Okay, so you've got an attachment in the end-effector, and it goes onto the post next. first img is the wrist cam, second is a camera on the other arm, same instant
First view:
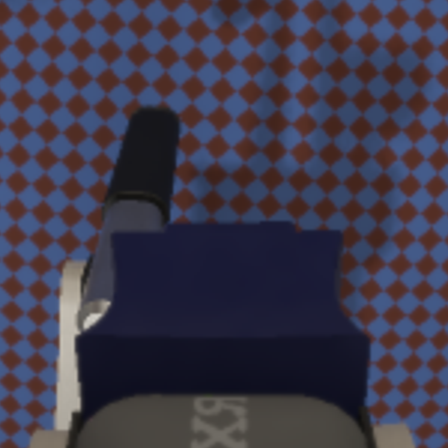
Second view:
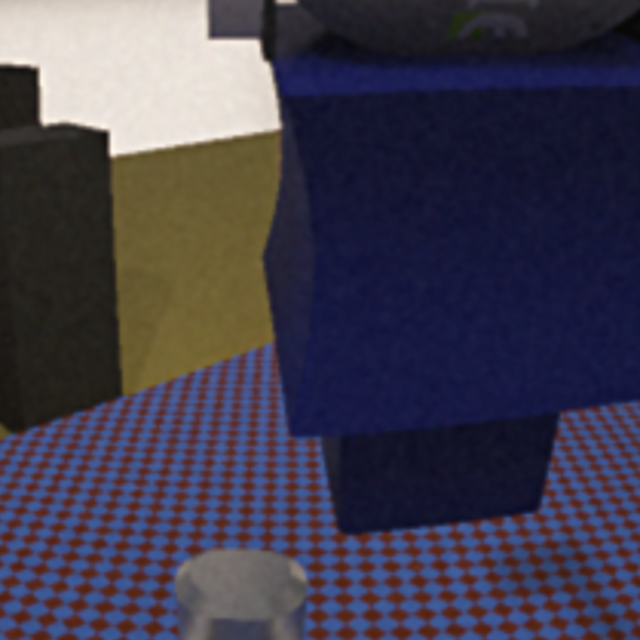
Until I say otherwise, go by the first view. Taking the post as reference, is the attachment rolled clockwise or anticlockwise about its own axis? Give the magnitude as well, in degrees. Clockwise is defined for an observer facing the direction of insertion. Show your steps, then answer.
Across its leading end, its midline runs from (164, 269) to (294, 268)
Matched to the post, that would run from (165, 263) to (294, 273)
So it's rolled about 5° anticlockwise
So: 5° anticlockwise

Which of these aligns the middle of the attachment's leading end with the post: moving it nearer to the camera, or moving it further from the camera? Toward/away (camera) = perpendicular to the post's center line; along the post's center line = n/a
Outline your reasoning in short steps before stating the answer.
The first view: leading end at (229, 269), post at (111, 328)
The second view: leading end at (425, 469), post at (240, 572)
Let g be the gap along the axis, d the offset away from the first view's camera, and s the offset to the right in the first view
s ≈ 23.6 mm
In the first view it looks -16.8 mm out along the axis: 0.54 g + 0.84 d - 0.1 s = -16.8
In the second view it looks 12.9 mm out along the axis: 0.66 g - 0.75 d - 0.06 s = 12.9
Solving: g = 1.2 mm, d = -18.0 mm
So: Further

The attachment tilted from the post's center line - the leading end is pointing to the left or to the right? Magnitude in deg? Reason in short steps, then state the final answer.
Leading end at (229, 269)
50 mm back along its center line: (224, 415)
If it were straight, that would be at (236, 416)
The difference has a component of 11.8 px to the left
At about 6.57 px/mm, that's 11.8 / 6.57 = 1.8 mm
Its tail end leans asin(1.8 / 50) = 2° that way, so its leading end points to the right
So: 2° right

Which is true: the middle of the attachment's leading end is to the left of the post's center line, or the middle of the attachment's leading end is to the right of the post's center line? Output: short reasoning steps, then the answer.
Leading end at (229, 269), post at (111, 328)
Gap along the axis ≈ 1.2 mm
Pushed straight on, it lands at (229, 266)
Its miss has a component of 112.2 px to the right
Scale that way ≈ 4.76 px/mm
Offset = 112.2 / 4.76 = 23.6 mm
So: Right

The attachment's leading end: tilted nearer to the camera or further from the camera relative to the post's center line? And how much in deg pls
0°
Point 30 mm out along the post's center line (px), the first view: (94, 410)
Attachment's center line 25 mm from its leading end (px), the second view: (440, 311)
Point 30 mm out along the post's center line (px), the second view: (239, 367)
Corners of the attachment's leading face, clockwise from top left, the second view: (317, 427), (495, 410), (543, 513), (338, 538)
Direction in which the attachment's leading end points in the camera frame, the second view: [0.04, 0.91, 0.41]
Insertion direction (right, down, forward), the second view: [0.00, 0.91, 0.41]
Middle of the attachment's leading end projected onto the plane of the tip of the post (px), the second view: (424, 476)
